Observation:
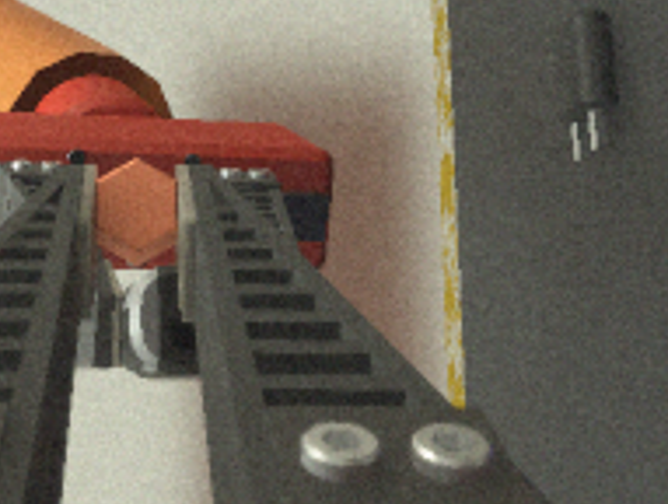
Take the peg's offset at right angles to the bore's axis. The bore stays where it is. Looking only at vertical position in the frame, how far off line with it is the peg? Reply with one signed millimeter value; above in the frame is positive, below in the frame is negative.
+14.2 mm
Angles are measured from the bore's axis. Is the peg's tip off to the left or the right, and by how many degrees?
The right, 9°
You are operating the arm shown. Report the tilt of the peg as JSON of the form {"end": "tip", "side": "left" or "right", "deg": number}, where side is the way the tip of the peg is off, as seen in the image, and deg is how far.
{"end": "tip", "side": "right", "deg": 9}
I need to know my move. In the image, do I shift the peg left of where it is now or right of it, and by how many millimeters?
Right of it, 9.4 mm
